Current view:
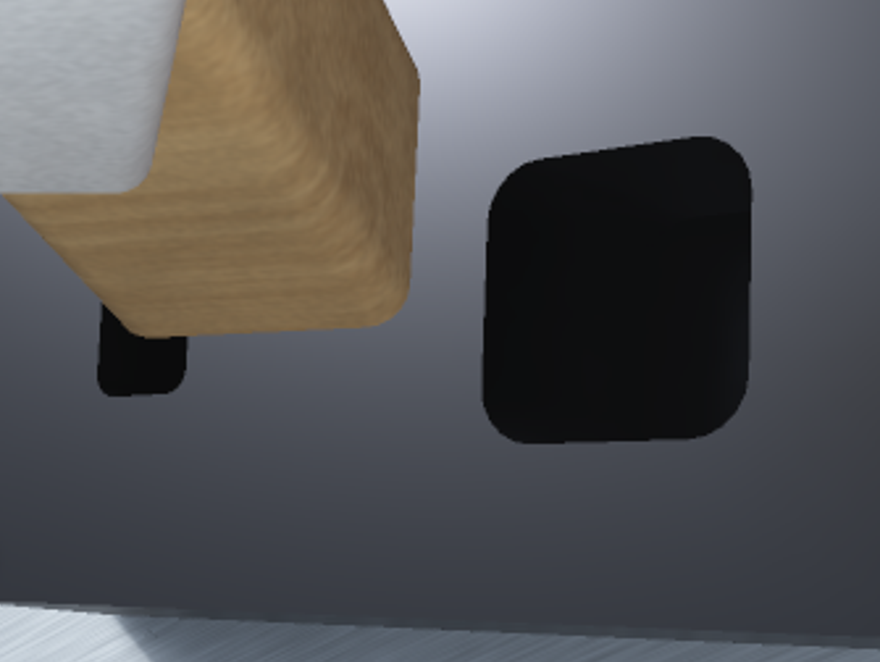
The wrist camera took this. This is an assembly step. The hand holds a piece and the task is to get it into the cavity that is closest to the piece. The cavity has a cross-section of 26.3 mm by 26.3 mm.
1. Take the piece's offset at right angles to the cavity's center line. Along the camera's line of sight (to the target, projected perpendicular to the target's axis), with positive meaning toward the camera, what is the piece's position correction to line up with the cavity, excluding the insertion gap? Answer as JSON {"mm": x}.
{"mm": -3}

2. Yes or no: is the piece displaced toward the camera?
Yes

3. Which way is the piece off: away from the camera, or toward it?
toward

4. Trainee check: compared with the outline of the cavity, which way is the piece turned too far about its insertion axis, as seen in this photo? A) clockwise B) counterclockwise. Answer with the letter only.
B

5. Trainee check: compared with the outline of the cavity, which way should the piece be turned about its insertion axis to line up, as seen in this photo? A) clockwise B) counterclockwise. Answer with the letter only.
A

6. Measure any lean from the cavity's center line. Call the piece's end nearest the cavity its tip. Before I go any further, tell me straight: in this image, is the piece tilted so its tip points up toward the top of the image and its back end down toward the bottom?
No

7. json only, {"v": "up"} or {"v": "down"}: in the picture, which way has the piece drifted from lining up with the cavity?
{"v": "down"}

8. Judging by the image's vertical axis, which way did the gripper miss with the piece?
Down

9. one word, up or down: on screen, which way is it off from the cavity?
down

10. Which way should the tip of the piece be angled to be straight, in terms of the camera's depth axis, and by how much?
Toward the camera, 17°

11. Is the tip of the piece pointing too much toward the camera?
No

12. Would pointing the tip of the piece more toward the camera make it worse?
No
